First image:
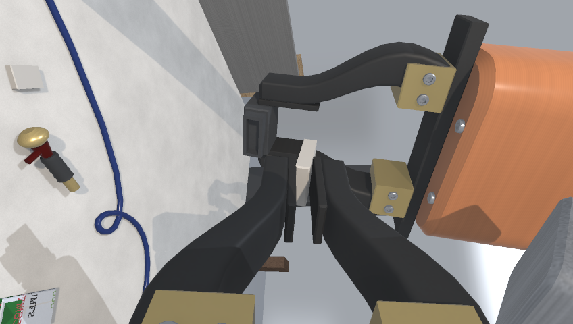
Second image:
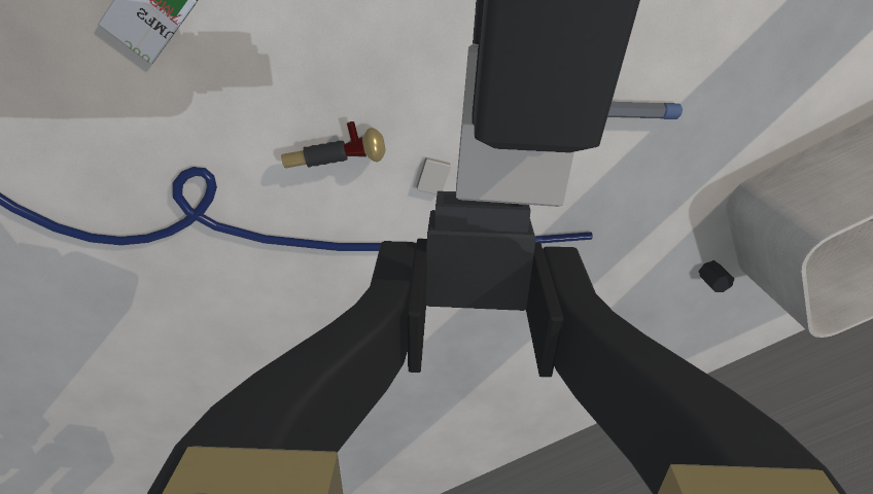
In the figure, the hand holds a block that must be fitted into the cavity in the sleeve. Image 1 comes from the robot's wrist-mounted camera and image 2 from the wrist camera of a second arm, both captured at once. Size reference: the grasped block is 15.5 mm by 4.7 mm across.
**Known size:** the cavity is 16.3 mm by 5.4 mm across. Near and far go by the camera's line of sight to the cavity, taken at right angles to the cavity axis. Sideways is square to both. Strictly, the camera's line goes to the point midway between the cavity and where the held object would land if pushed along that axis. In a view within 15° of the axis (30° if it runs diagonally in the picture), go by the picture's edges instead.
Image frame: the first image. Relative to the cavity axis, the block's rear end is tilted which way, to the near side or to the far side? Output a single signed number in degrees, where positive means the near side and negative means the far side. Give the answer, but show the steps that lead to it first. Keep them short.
Leading end at (308, 157)
20 mm back along its center line: (300, 186)
If it were straight, that would be at (299, 188)
The difference has a component of 2.1 px to the near side
At about 2.44 px/mm, that's 2.1 / 2.44 = 0.9 mm
Its rear end leans asin(0.9 / 20) = 3° that way, so its leading end points to the far side
So: 3

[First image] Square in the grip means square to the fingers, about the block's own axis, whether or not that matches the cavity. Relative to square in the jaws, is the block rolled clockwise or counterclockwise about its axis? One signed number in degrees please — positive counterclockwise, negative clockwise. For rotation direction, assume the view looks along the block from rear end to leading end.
0

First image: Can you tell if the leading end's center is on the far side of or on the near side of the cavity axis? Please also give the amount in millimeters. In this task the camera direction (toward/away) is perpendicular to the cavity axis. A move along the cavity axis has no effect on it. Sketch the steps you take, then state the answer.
The first image: leading end at (308, 157), cavity at (252, 137)
The second image: leading end at (507, 198), cavity at (482, 200)
Let g be the gap along the axis, d the offset away from the first image's camera, and s the offset to the right in the first image
s ≈ 23.8 mm
In the first image it looks -5.3 mm out along the axis: 0.54 g + 0.83 d - 0.14 s = -5.3
In the second image it looks 0.5 mm out along the axis: 0.92 g + 0.1 d - 0.38 s = 0.5
Solving: g = 11.4 mm, d = -9.8 mm
So: 9.8 mm to the near side

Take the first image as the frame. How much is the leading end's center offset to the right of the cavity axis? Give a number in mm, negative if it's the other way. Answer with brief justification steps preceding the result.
Leading end at (308, 157), cavity at (252, 137)
Gap along the axis ≈ 11.3 mm
Pushed straight in, it lands at (312, 143)
Its miss has a component of 57.1 px right
Scale that way ≈ 2.4 px/mm
Offset = 57.1 / 2.4 = 23.8 mm
So: 23.8
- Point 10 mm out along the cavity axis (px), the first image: (245, 149)
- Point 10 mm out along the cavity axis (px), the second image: (485, 153)
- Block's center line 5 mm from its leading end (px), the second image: (512, 166)
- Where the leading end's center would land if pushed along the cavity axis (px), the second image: (501, 263)
